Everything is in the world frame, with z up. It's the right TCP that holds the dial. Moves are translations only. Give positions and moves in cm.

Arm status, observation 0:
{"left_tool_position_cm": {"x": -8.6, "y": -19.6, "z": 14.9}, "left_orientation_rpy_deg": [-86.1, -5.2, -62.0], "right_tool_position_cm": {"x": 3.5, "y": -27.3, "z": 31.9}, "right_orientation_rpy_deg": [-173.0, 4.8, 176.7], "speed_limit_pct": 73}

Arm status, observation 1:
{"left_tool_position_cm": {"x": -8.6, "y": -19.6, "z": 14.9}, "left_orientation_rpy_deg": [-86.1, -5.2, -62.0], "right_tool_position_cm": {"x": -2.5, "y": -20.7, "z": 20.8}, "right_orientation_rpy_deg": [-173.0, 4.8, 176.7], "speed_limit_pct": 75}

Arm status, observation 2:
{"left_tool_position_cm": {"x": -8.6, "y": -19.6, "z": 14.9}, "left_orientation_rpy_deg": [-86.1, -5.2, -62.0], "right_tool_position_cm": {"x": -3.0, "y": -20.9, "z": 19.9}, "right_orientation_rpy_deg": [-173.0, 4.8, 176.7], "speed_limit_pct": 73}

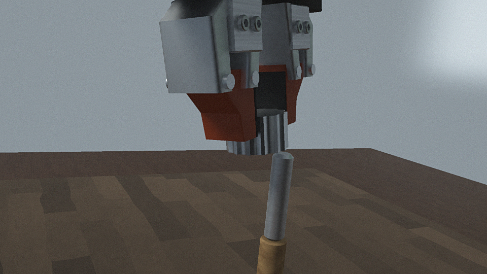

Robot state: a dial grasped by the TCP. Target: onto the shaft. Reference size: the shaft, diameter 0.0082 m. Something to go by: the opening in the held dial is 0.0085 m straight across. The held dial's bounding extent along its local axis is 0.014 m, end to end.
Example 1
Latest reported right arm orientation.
[-173.0, 4.8, 176.7]
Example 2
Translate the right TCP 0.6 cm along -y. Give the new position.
{"x": -3.0, "y": -21.5, "z": 19.9}
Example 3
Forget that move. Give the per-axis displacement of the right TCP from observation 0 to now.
{"x": -6.5, "y": 6.4, "z": -12.0}
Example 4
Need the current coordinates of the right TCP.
{"x": -3.0, "y": -20.9, "z": 19.9}
